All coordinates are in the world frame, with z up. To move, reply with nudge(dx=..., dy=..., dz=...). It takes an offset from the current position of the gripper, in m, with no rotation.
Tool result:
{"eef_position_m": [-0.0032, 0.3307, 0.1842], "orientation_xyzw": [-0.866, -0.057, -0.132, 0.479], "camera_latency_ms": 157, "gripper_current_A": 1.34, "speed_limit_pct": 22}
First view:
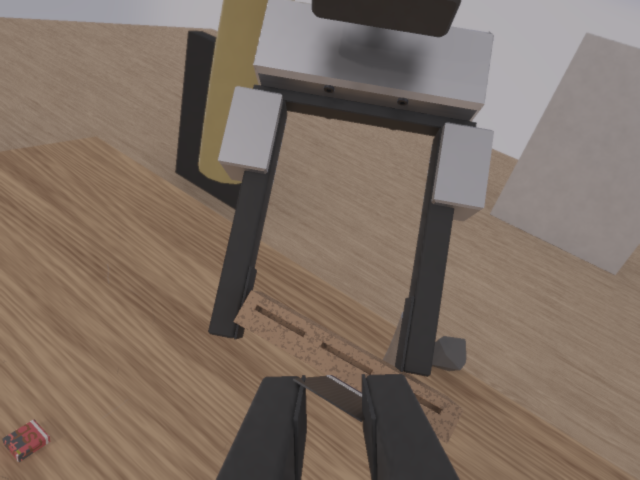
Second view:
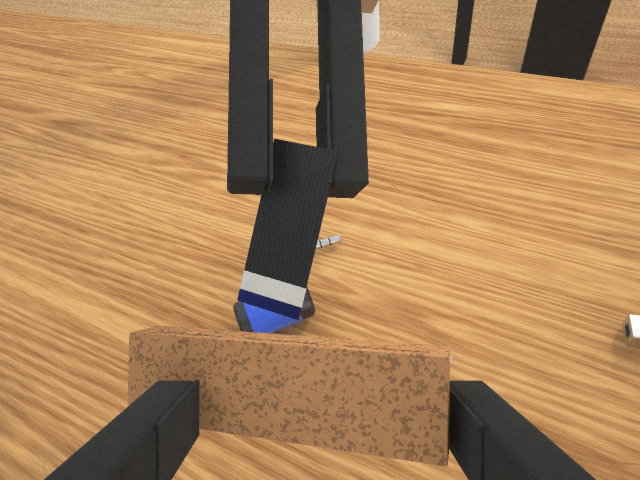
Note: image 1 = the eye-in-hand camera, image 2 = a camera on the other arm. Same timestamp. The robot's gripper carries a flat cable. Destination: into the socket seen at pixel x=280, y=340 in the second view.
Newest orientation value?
[-0.866, -0.057, -0.132, 0.479]
